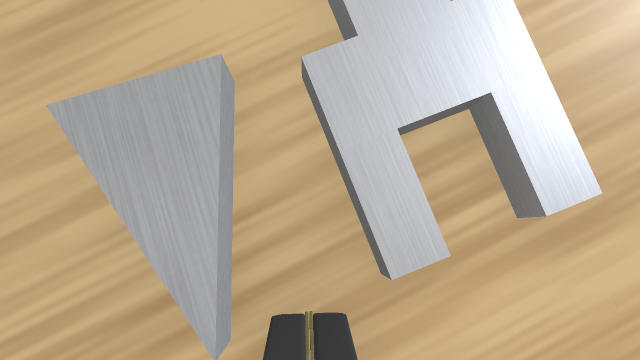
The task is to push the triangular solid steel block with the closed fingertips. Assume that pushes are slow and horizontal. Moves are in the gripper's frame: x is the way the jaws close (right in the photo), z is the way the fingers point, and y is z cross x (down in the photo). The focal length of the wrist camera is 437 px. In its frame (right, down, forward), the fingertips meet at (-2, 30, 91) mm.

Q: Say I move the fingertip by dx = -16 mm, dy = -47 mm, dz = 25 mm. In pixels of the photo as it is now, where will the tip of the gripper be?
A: (233, 79)

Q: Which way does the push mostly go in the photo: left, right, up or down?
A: up

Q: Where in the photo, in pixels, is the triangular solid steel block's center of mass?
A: (173, 174)

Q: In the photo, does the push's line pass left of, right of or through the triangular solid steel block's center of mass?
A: Right of it

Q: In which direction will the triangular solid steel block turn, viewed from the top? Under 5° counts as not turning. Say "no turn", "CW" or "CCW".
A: CCW

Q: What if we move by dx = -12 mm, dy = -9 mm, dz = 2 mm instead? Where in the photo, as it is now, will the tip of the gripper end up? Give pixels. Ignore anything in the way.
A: (248, 279)
